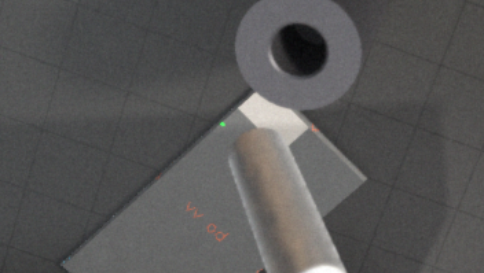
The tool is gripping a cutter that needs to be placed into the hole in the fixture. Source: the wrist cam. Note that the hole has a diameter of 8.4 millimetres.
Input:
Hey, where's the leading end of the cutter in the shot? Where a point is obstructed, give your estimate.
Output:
(257, 150)

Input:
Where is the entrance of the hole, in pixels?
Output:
(298, 50)

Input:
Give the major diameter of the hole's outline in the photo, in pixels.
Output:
57 px

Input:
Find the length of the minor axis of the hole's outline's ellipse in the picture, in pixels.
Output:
52 px

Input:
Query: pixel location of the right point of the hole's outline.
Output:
(326, 51)

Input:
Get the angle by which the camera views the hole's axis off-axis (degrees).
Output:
21 degrees

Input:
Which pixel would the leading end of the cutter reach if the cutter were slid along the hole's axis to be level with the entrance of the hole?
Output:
(302, 76)

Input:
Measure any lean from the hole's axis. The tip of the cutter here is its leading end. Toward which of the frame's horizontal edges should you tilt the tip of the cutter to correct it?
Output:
Toward the bottom edge

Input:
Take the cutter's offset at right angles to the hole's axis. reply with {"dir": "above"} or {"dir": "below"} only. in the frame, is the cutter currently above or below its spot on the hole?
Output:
{"dir": "below"}
